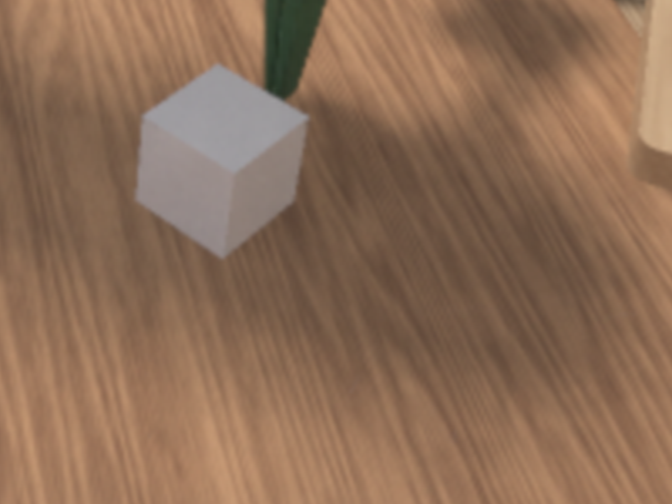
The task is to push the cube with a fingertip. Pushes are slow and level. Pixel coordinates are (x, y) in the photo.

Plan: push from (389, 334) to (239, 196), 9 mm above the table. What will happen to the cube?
It slides along with almost no turn.
